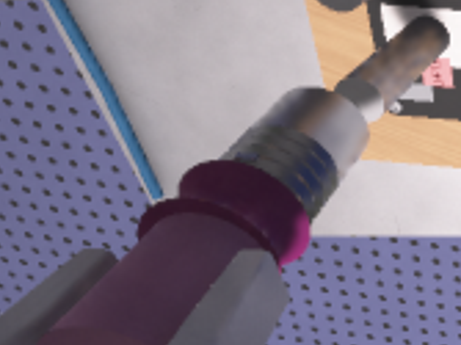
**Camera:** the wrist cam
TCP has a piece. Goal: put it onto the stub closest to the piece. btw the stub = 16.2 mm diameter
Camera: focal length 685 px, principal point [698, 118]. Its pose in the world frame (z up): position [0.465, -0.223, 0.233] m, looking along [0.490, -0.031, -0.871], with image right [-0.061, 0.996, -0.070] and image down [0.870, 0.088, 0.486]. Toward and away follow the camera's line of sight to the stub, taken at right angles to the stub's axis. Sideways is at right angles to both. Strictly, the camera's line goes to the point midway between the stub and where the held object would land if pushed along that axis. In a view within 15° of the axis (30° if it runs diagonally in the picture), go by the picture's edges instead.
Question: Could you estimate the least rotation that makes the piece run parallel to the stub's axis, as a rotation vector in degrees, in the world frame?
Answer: [4, -3, 0]

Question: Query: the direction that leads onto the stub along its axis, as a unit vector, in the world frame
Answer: [0.00, 0.00, -1.00]

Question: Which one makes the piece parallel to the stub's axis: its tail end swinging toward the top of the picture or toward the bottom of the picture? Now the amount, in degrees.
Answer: 5° up

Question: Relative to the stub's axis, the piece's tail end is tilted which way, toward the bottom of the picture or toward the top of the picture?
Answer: down

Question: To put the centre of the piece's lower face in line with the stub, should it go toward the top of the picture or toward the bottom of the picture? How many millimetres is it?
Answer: 1.7 mm down

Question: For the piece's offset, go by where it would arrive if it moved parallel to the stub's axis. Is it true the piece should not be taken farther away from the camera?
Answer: No

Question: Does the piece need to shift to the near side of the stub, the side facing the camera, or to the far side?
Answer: far

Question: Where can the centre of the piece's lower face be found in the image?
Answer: [322, 125]

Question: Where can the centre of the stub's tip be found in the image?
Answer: [358, 100]

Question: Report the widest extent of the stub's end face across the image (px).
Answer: 55

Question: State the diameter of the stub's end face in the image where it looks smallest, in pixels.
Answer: 40

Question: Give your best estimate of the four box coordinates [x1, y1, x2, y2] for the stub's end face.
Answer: [333, 77, 384, 122]

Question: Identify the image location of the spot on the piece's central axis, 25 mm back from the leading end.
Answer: [277, 178]

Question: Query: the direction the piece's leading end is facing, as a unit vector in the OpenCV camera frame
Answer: [0.00, -0.54, 0.84]

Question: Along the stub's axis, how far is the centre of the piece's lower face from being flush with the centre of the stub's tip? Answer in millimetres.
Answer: 20.6 mm

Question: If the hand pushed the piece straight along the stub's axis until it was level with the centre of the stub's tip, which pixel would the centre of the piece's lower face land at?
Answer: [358, 92]

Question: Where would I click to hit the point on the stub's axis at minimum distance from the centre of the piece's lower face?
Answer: [323, 133]

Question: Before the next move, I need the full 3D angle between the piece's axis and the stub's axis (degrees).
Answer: 5
